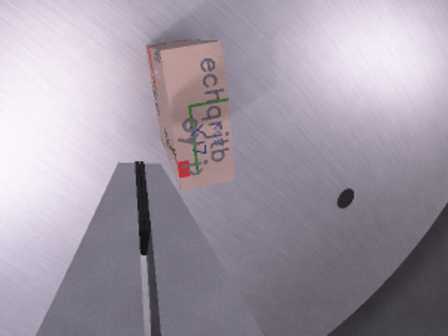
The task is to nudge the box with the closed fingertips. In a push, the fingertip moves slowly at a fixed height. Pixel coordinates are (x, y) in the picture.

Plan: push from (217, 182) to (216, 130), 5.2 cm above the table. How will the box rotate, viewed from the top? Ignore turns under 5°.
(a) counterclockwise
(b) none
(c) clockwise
a
